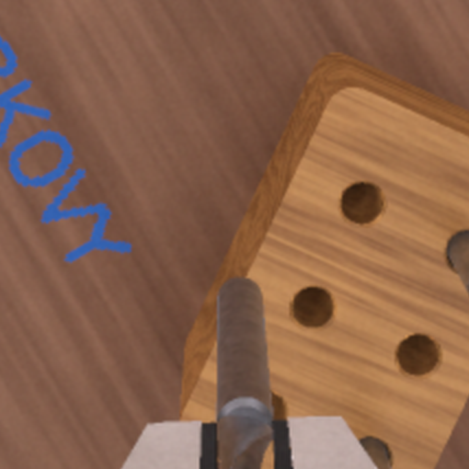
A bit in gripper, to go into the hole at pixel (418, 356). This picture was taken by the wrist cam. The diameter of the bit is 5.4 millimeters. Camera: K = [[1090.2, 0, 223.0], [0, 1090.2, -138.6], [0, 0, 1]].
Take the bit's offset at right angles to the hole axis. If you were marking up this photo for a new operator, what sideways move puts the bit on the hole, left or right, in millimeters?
Right, 21.1 mm
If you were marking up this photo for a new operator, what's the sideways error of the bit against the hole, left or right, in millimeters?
Left, 21.1 mm
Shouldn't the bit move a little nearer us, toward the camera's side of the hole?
No
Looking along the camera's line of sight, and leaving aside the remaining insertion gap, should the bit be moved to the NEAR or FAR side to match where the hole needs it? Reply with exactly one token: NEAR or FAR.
FAR
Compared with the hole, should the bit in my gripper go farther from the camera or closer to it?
It should go farther from the camera.
